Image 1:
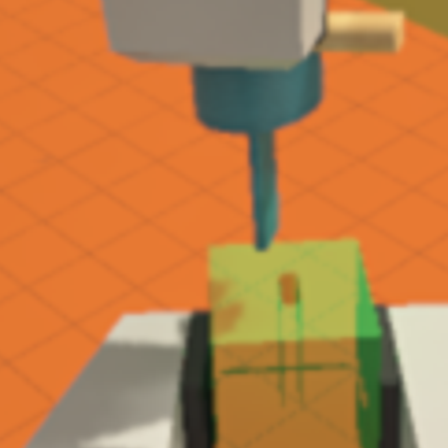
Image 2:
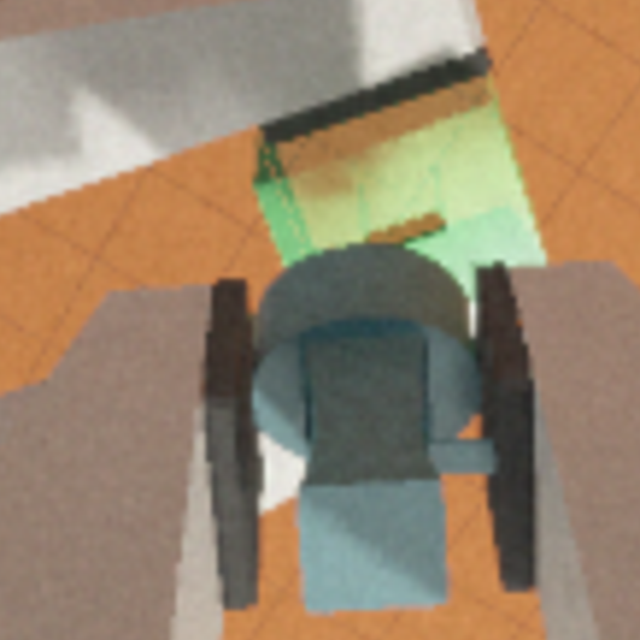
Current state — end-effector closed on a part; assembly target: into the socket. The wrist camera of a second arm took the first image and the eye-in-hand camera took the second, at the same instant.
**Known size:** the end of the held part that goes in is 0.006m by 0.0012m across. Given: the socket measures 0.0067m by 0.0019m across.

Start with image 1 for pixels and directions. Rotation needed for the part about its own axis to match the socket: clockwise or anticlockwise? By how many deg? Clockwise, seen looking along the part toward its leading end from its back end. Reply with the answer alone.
16° anticlockwise
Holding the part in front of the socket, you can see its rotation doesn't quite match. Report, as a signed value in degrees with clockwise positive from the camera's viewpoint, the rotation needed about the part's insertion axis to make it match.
-16 degrees
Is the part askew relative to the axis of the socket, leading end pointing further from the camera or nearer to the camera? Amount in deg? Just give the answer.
0°
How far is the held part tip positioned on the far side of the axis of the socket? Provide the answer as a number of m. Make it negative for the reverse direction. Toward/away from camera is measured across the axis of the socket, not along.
-0.003
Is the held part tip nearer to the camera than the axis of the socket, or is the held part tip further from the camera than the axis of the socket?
Nearer
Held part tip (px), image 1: (267, 238)
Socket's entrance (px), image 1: (289, 288)
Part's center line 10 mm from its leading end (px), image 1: (261, 135)
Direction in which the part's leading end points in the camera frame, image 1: [0.07, 0.83, 0.56]
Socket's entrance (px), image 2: (404, 233)
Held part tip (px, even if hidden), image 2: (360, 254)
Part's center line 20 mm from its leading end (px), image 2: (364, 352)
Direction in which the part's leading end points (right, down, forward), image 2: [-0.02, -0.43, 0.90]
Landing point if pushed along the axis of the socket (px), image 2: (358, 223)
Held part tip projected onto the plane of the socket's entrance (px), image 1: (269, 304)
